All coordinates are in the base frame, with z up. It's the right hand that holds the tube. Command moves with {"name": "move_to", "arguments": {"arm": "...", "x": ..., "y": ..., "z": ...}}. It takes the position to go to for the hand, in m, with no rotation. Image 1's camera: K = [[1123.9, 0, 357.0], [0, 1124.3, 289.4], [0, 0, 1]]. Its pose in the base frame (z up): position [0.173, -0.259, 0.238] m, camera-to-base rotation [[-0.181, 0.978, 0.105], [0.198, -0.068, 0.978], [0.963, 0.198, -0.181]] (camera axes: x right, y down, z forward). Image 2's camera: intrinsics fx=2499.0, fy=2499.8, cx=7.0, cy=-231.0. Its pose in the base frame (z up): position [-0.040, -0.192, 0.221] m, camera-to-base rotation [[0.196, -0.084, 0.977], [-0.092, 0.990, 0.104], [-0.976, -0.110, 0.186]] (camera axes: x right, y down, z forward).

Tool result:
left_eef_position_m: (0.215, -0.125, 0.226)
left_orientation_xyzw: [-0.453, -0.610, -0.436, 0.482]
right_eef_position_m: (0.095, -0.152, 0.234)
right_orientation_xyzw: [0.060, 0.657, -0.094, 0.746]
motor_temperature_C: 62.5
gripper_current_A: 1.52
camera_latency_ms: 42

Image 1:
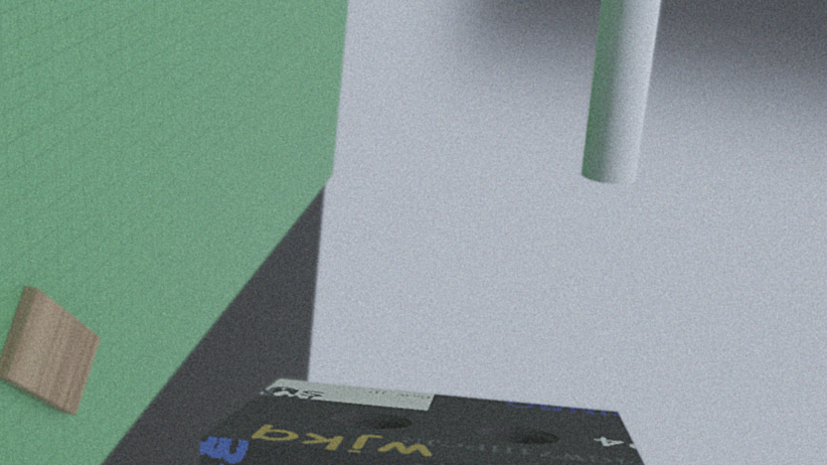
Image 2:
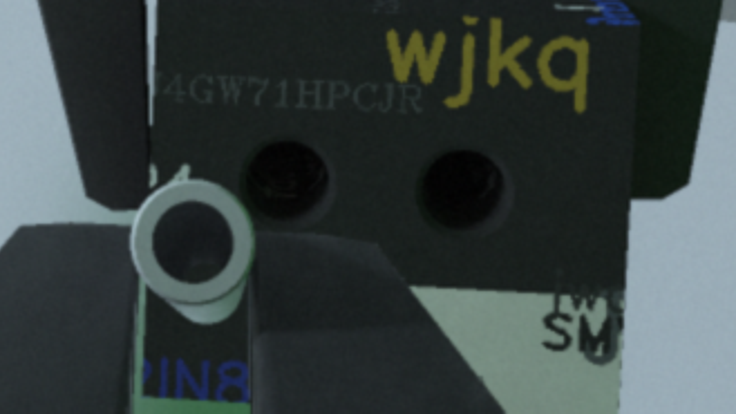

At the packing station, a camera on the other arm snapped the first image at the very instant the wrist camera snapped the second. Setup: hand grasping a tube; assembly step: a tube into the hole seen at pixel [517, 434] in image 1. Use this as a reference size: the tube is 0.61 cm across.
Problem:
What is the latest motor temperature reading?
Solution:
62.5 C

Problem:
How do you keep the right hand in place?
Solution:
{"name": "move_to", "arguments": {"arm": "right", "x": 0.095, "y": -0.152, "z": 0.234}}

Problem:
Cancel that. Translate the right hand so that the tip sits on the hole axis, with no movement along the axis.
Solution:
{"name": "move_to", "arguments": {"arm": "right", "x": 0.096, "y": -0.154, "z": 0.226}}
